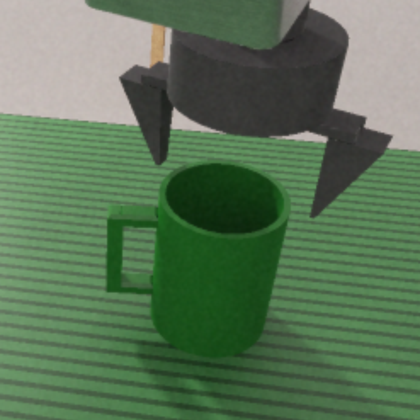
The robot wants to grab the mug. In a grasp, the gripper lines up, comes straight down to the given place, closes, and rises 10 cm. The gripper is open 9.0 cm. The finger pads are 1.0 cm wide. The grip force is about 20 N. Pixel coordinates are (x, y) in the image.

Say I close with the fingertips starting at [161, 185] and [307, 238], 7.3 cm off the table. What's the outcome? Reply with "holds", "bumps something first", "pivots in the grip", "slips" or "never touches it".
holds
